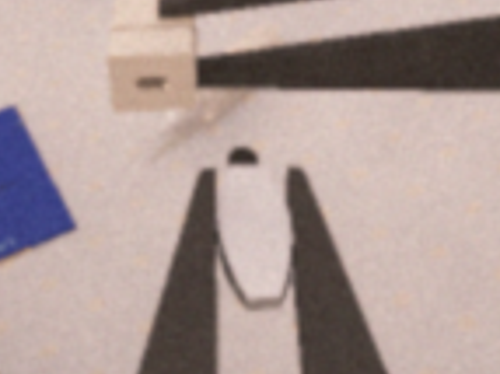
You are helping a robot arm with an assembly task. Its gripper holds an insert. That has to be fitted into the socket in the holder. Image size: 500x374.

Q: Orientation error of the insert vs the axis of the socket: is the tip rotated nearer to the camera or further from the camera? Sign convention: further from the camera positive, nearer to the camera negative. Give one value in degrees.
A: 8
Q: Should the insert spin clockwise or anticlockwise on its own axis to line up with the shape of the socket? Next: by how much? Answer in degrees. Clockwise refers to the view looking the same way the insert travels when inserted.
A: Unclear from this view: somewhere between 16° clockwise and 19° anticlockwise. A closer look or another angle would help.
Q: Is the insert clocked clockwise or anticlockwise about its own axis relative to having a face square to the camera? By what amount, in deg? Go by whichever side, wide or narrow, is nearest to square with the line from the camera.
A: Unclear from this view: probably between 22° clockwise and 12° anticlockwise. A closer look or another angle would help.
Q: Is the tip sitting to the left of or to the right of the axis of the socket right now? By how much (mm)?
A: right, 13 mm
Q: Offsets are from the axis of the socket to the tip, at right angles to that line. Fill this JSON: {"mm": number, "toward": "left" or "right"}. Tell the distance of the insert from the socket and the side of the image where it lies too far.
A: {"mm": 13, "toward": "right"}
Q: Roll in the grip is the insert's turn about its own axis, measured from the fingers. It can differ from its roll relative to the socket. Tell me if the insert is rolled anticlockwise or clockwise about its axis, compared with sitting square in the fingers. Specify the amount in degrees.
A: Hard to tell from this view: somewhere between 25° clockwise and 9° anticlockwise. A closer look or another angle would help.
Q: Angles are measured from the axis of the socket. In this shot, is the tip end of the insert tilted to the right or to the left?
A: It's tilted to the left.
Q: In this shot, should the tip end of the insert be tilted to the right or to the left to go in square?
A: It should be tilted to the right.
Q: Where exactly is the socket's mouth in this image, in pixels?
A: (151, 83)
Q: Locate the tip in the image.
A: (241, 149)
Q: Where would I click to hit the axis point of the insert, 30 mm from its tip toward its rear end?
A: (258, 264)
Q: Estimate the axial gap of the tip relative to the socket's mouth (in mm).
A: 18 mm
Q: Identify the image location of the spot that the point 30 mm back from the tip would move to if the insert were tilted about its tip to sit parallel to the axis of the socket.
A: (247, 292)
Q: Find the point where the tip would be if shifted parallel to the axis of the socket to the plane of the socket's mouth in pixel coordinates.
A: (239, 83)
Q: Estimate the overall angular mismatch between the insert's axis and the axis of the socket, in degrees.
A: 8°
